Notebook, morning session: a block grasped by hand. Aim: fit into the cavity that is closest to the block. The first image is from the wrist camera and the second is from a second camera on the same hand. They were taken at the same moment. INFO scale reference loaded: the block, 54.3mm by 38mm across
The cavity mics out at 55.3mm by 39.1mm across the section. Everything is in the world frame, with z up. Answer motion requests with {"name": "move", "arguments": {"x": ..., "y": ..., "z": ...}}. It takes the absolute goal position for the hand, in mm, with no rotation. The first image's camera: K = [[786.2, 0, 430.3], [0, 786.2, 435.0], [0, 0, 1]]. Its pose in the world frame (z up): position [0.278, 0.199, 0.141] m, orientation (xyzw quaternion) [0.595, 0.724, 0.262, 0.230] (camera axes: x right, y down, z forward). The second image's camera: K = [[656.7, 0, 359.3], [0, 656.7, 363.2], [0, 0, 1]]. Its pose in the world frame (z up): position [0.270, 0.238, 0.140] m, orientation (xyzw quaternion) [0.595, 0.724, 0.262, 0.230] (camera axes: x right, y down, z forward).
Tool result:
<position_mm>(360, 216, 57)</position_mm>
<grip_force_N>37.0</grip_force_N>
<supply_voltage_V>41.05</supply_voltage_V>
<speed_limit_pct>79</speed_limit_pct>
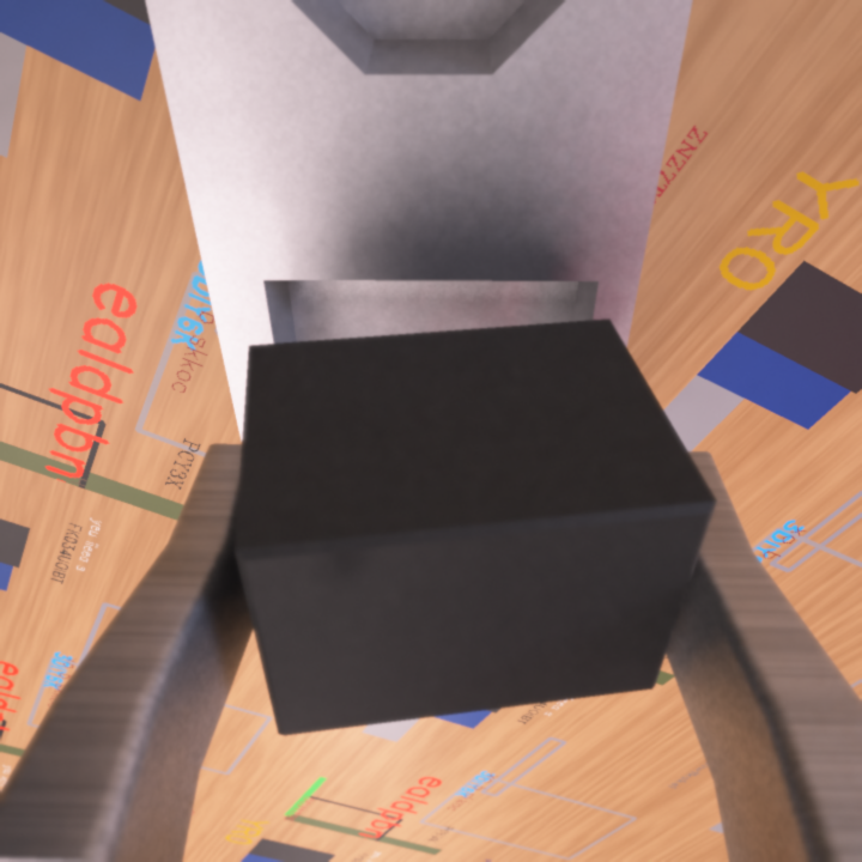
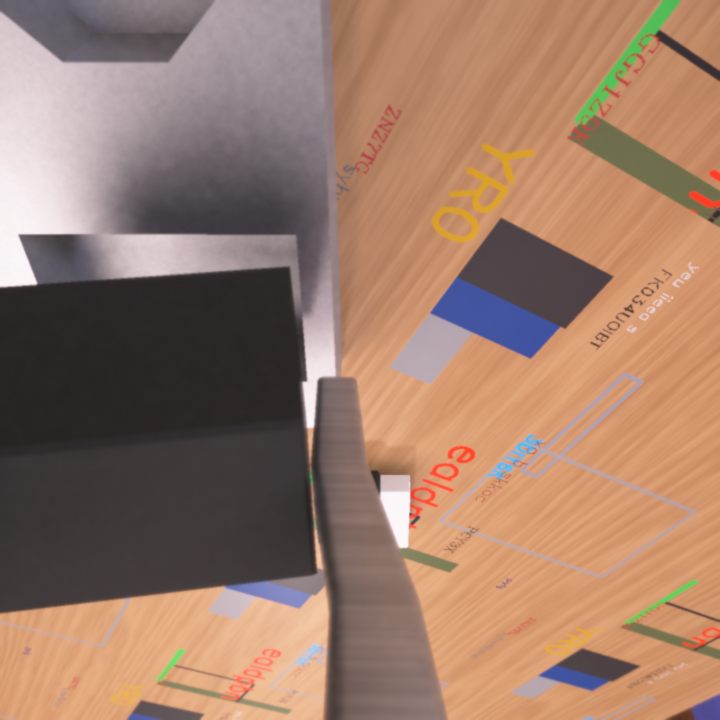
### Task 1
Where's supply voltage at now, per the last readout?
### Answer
41.05 V

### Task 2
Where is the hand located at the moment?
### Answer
(360, 216, 57)
